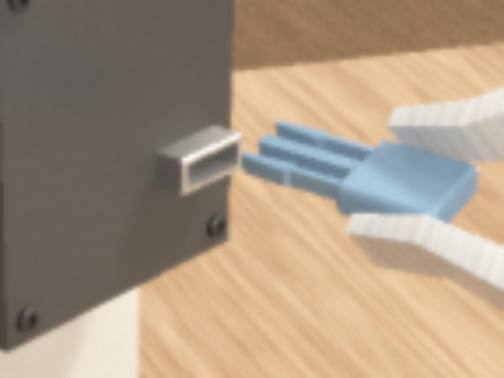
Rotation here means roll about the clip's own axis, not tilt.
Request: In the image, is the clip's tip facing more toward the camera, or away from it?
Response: away
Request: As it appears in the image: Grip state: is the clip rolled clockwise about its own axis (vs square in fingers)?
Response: yes
